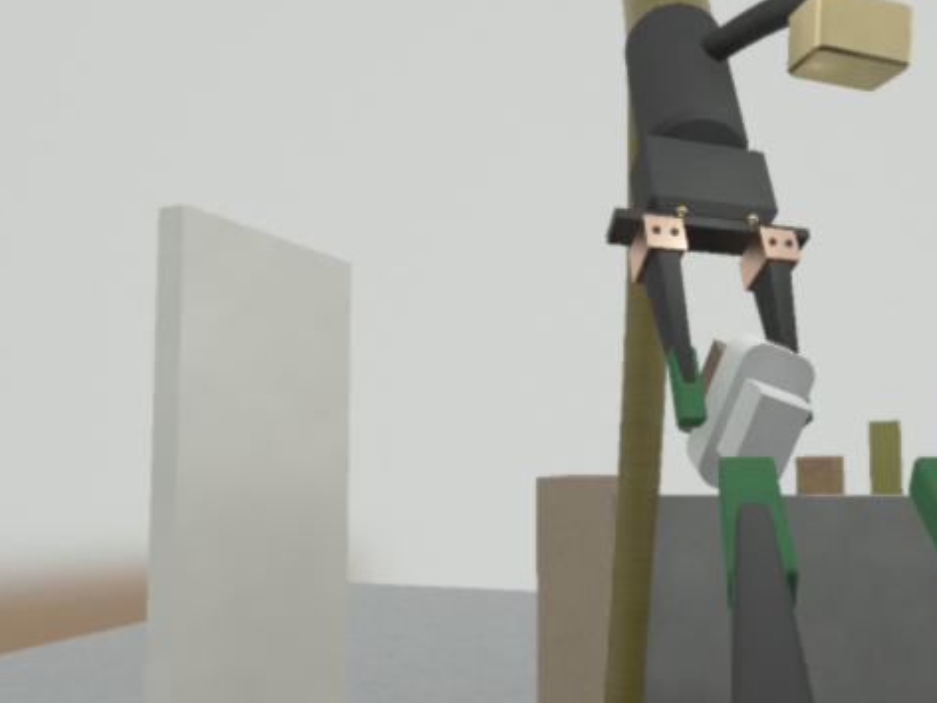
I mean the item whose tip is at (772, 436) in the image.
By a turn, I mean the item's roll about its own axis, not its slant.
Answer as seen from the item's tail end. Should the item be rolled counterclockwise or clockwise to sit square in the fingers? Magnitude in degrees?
clockwise, 16°
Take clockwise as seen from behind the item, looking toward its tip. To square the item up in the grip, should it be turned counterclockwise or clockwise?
clockwise
